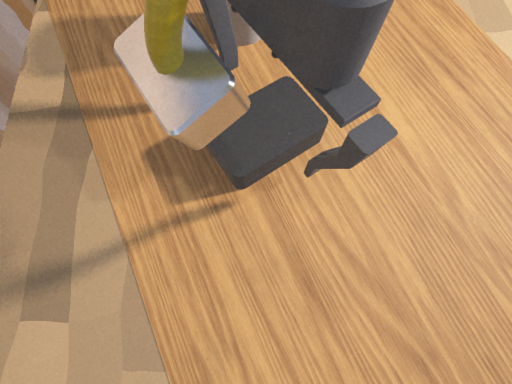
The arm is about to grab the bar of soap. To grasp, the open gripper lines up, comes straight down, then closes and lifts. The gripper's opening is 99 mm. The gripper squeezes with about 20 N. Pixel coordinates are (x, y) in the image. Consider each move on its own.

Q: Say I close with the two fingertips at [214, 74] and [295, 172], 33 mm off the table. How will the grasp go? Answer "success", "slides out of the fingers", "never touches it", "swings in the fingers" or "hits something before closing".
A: never touches it

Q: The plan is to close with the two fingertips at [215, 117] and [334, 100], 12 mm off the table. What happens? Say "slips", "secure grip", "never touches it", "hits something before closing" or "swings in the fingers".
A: slips

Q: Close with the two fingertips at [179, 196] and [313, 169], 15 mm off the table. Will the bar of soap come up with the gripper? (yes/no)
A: no

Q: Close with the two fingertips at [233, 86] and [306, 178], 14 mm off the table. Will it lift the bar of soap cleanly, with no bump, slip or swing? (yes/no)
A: yes

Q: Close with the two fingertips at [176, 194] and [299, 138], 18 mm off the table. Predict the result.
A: A finger hits the bar of soap on the way in.

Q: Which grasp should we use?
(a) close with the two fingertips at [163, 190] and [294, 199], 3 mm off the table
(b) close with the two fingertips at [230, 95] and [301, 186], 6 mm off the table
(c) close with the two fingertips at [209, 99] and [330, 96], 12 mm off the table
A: (b)
